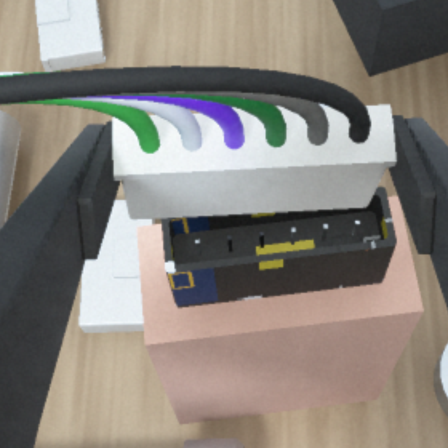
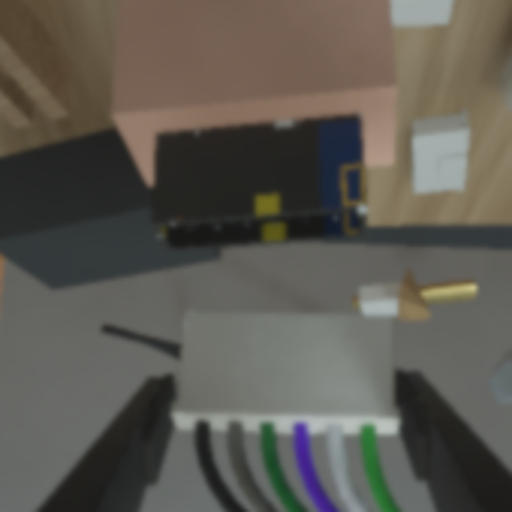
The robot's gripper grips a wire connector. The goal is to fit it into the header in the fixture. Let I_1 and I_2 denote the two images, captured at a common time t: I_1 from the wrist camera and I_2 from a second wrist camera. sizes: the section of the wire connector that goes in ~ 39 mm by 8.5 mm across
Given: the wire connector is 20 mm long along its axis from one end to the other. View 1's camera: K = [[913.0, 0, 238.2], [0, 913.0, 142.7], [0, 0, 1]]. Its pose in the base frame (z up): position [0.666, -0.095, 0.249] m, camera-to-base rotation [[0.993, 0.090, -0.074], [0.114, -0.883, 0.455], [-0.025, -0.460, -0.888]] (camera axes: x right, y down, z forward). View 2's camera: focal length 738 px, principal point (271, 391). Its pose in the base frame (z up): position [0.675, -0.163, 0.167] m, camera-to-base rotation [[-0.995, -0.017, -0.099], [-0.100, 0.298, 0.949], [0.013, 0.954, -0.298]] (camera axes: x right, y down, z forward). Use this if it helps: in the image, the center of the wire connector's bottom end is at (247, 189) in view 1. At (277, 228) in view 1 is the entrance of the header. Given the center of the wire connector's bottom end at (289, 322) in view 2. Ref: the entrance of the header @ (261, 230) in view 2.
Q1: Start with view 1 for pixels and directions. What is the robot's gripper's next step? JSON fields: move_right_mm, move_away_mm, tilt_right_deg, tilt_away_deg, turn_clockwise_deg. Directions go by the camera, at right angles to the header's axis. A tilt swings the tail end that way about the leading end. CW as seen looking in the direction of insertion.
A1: {"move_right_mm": 5.2, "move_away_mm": 1.5, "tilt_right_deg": -4, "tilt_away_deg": 4, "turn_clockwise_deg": -3}
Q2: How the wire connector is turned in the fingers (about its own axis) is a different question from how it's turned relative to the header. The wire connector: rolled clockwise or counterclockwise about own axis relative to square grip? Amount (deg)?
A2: Counterclockwise, 3°
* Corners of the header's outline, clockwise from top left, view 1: (168, 218), (379, 193), (388, 239), (172, 265)
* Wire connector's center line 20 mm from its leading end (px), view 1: (255, 140)
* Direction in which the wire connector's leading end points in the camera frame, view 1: [-0.04, 0.40, 0.91]
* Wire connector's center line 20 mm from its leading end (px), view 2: (284, 422)
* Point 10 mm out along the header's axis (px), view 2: (261, 275)
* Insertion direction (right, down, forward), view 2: [-0.01, -0.95, 0.30]
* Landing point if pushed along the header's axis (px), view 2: (287, 226)
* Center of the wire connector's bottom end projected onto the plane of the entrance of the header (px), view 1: (249, 236)
